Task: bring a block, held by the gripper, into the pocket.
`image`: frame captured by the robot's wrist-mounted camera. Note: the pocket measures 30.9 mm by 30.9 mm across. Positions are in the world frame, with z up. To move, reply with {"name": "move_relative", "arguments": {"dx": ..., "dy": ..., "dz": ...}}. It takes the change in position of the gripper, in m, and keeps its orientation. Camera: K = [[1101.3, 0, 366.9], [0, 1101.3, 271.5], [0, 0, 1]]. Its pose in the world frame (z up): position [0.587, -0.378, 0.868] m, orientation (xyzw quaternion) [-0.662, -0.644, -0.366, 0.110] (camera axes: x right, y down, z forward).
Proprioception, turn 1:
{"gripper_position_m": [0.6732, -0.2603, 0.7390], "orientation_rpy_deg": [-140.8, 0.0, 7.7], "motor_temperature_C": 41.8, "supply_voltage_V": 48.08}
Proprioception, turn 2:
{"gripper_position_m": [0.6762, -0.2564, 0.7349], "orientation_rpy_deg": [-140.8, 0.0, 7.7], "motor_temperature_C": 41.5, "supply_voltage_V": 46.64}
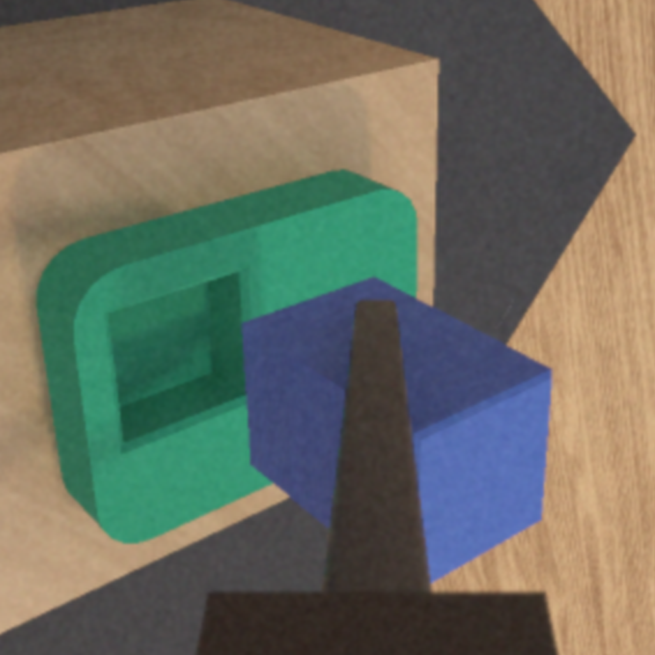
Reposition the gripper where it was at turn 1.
{"name": "move_relative", "arguments": {"dx": -0.0030, "dy": -0.0039, "dz": 0.0041}}
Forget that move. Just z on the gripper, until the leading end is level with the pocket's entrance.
{"name": "move_relative", "arguments": {"dx": 0.0000, "dy": 0.0000, "dz": -0.0357}}
